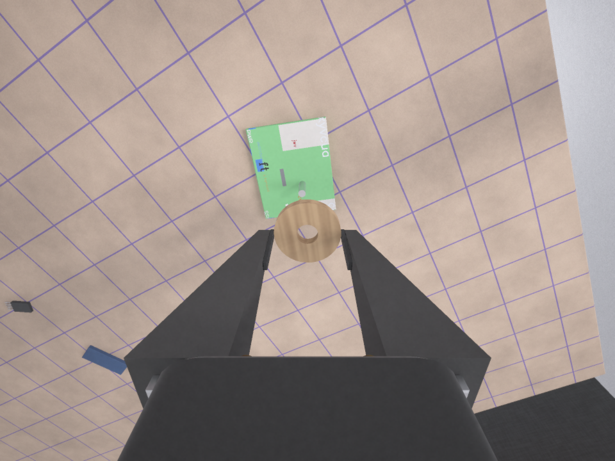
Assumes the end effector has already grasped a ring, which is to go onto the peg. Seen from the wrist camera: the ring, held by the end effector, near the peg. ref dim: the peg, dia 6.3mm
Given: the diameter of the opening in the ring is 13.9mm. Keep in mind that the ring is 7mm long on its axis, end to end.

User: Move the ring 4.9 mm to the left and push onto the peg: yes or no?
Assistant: Yes. It's already straight, so go ahead.
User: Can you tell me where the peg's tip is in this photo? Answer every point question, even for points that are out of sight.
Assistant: (302, 193)
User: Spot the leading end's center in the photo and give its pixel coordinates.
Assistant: (307, 229)
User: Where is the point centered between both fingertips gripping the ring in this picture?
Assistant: (307, 232)
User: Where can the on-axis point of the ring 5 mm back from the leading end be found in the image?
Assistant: (307, 233)
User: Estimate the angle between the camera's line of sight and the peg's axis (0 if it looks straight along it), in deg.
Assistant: 19.6 degrees
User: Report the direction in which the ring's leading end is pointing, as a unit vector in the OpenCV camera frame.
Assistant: [0.03, -0.46, 0.89]
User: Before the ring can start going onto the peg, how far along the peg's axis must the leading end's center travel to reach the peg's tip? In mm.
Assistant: Unclear at this size: probably 49 to 76 mm. A closer look would settle it.
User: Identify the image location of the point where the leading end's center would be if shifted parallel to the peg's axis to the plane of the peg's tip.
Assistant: (307, 194)
